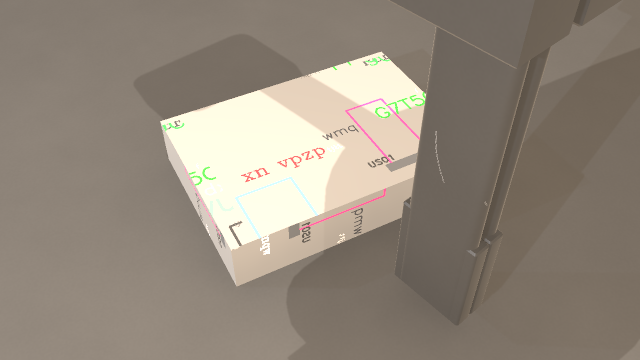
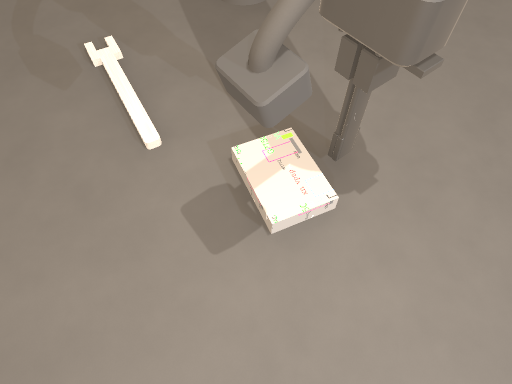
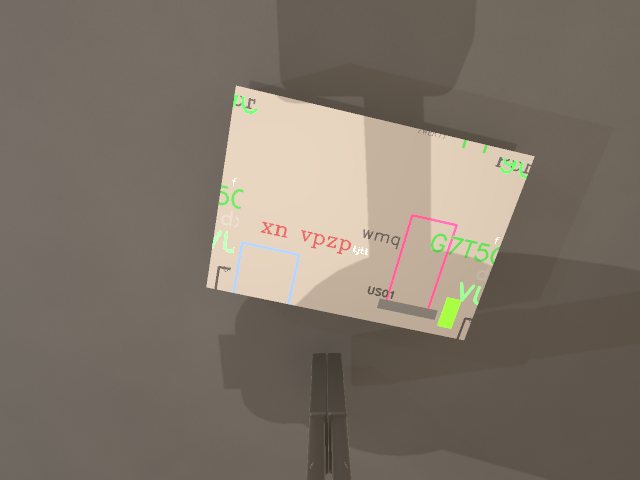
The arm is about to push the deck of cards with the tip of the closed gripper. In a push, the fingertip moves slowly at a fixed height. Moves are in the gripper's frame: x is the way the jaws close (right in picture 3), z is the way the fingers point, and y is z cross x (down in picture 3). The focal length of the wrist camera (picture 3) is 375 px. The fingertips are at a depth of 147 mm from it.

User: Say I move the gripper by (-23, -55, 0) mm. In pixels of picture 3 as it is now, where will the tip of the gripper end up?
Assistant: (258, 247)

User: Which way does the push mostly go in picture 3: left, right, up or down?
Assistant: up

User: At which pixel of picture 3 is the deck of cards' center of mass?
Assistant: (358, 218)

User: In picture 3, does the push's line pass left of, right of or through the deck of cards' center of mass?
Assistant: Left of it

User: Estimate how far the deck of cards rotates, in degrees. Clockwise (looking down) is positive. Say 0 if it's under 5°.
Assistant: 28

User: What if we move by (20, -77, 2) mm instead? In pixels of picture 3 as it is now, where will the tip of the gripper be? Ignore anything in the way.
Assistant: (382, 182)

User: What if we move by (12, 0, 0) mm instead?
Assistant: (356, 379)
